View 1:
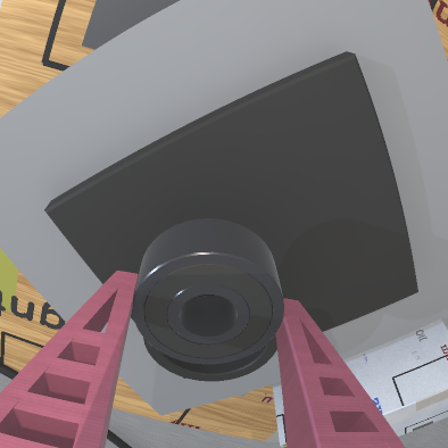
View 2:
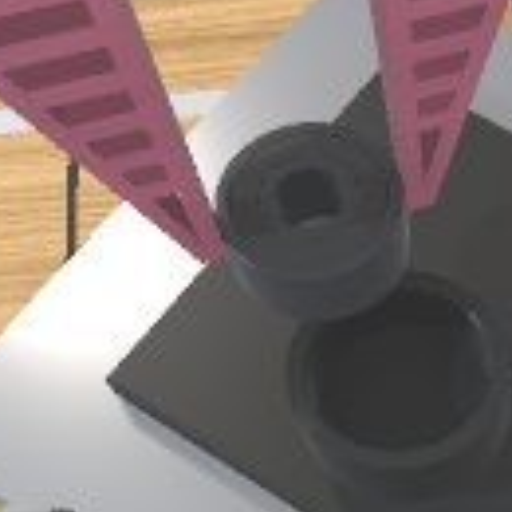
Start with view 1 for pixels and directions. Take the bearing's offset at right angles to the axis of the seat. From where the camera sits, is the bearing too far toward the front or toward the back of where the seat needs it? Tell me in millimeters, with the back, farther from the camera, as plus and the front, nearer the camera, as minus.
-26.8 mm
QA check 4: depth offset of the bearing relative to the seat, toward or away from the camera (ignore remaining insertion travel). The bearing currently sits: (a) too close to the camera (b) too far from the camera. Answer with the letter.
a
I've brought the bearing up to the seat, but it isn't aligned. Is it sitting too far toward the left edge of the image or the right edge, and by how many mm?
The left edge, 1.0 mm
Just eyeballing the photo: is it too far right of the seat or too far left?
It's too far left.
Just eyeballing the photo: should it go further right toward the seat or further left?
It should go further right.
